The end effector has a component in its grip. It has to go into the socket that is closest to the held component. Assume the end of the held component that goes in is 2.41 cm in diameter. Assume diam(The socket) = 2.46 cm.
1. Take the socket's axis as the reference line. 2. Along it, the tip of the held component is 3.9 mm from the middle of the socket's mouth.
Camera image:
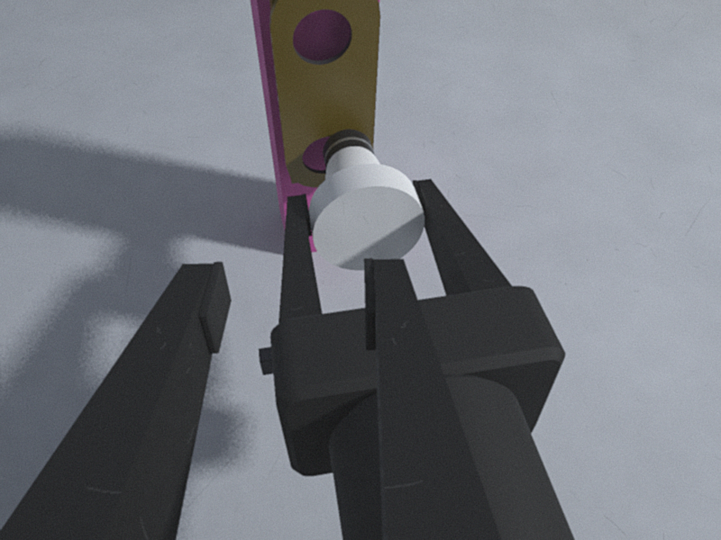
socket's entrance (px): (326, 155)
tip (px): (346, 149)
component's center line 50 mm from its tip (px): (365, 216)
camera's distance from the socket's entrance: 29.1 cm
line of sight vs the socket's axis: 45 deg
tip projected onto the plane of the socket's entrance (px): (345, 144)
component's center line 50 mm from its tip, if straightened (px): (373, 226)

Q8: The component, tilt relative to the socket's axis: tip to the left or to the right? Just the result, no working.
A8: right

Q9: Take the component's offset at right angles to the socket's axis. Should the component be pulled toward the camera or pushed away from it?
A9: pushed

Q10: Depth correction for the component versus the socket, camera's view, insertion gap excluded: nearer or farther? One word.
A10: farther

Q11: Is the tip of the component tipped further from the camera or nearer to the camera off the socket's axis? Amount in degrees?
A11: further, 9 deg

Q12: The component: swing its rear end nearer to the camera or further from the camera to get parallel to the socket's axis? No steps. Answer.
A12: further
